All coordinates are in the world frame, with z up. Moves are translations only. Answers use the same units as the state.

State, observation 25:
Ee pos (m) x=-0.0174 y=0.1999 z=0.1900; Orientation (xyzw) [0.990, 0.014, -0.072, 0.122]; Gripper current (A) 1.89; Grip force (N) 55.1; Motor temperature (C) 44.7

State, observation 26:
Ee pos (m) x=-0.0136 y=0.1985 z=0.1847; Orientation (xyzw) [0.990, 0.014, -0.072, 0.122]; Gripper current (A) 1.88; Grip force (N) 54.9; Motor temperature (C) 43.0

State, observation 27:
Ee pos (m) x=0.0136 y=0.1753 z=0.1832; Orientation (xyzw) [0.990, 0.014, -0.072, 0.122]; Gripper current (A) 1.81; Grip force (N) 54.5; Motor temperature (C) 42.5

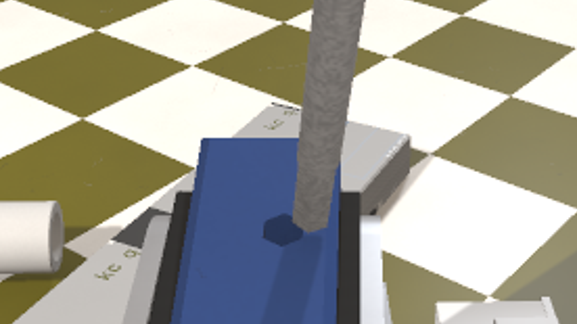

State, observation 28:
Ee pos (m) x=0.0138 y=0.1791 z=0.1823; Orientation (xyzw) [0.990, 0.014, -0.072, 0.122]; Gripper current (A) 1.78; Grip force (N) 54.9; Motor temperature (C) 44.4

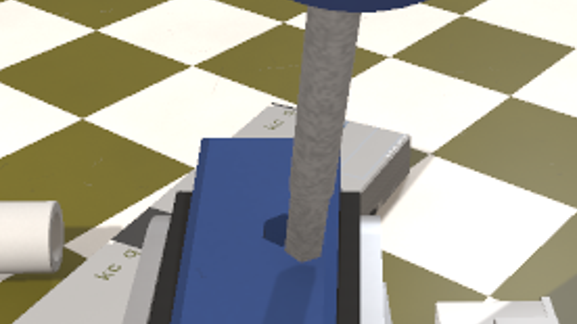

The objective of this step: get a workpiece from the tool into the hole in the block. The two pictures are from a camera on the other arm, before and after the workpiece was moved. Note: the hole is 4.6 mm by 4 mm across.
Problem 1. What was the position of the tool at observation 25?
x=-0.0174 y=0.1999 z=0.1900
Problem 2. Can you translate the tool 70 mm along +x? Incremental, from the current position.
x=0.0700 y=0.0000 z=0.0000
